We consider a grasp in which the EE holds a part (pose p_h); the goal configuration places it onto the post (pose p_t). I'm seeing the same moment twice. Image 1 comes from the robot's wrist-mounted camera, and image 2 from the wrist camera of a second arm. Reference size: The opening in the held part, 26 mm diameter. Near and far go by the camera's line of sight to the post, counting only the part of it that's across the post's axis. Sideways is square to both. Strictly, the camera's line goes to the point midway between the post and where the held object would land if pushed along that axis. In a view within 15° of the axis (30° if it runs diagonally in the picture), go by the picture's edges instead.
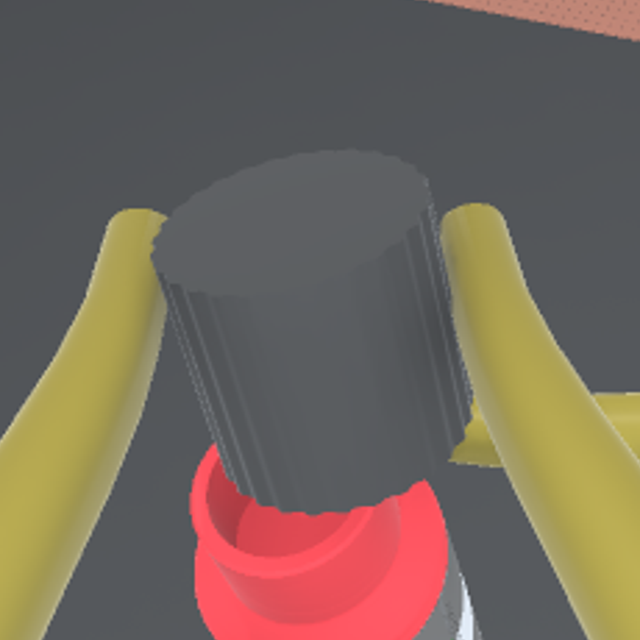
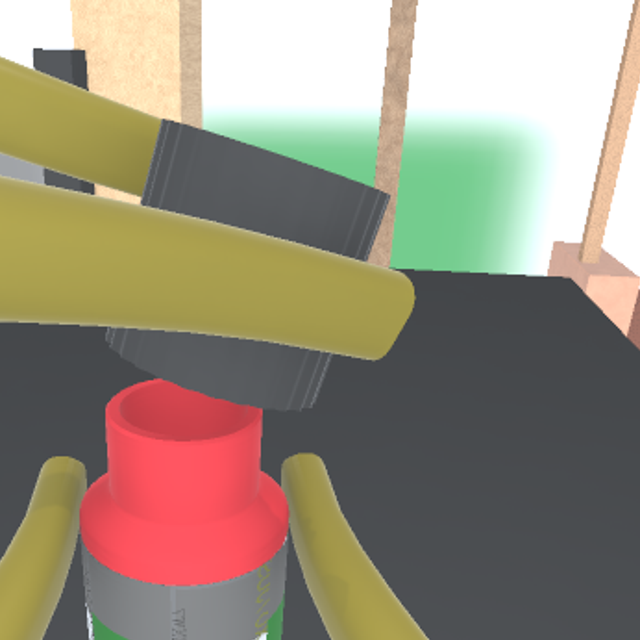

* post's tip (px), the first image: (284, 481)
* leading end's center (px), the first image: (346, 421)
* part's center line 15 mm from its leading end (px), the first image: (318, 318)
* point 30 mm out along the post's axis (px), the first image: (214, 341)
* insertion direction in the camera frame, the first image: [0.18, 0.68, 0.71]
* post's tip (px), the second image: (184, 406)
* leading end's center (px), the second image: (212, 365)
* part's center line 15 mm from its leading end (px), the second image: (244, 261)
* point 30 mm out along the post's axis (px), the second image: (182, 210)
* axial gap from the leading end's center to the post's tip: 10.7 mm
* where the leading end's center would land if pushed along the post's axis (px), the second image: (211, 433)
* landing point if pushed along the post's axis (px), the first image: (364, 466)

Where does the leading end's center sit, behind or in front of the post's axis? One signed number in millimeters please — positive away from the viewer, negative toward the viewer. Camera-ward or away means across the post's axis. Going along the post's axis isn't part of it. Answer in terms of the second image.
-9.4

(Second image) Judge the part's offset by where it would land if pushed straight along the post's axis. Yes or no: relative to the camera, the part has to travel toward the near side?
No

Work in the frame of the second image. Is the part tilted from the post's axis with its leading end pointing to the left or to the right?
left

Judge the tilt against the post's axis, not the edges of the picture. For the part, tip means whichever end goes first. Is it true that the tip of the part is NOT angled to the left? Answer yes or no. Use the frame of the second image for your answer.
no

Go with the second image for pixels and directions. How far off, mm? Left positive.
-4.2 mm

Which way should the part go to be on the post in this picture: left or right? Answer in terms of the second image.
left

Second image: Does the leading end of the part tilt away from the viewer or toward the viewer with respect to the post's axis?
toward

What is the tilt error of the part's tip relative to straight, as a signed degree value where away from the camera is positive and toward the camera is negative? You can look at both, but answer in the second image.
-7°
